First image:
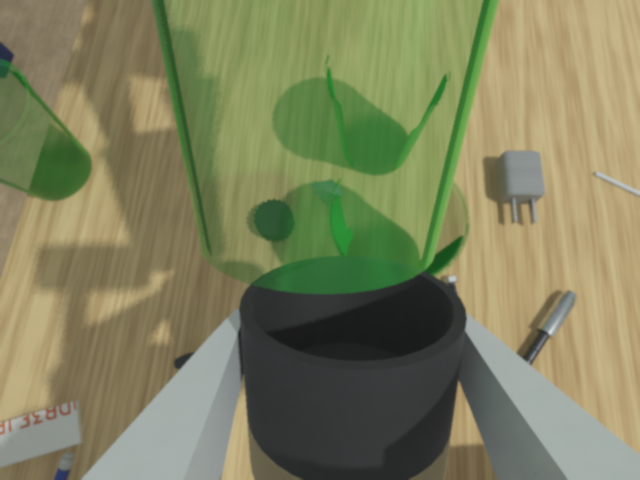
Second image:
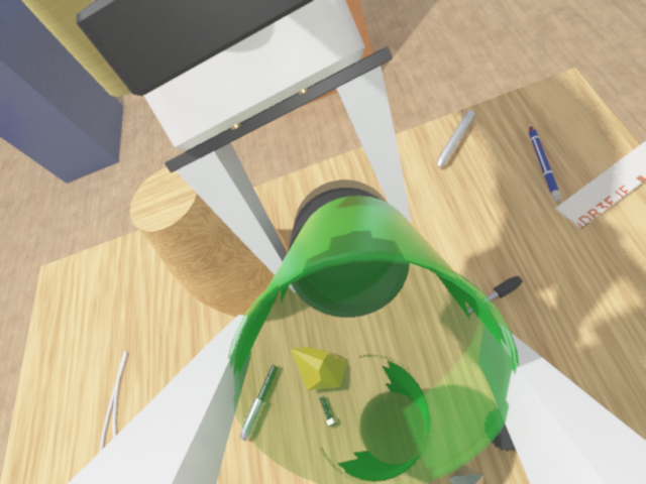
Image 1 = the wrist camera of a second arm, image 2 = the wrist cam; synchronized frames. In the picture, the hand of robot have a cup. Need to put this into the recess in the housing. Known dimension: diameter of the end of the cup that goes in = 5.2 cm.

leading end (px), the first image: [318, 238]
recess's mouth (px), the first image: [350, 298]
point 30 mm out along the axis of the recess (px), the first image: [353, 194]
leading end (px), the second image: [356, 253]
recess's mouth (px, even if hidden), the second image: [348, 264]
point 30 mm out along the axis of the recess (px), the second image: [351, 294]
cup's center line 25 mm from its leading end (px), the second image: [359, 280]
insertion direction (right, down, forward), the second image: [0.01, -0.36, 0.93]
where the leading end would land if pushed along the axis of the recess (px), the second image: [353, 234]
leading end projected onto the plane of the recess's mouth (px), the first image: [318, 325]
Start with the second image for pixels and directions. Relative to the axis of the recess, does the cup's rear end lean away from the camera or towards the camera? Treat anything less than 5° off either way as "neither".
neither
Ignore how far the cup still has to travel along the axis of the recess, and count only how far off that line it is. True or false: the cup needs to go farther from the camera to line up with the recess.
True
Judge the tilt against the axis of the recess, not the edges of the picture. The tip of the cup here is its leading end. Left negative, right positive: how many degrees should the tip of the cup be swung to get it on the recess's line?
-2°
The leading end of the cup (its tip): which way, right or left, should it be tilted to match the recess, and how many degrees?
Left, 2°
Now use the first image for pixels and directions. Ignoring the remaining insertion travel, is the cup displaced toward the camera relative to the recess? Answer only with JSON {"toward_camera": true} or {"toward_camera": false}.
{"toward_camera": true}
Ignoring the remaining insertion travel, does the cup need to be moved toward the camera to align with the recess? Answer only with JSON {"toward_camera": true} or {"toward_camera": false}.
{"toward_camera": false}
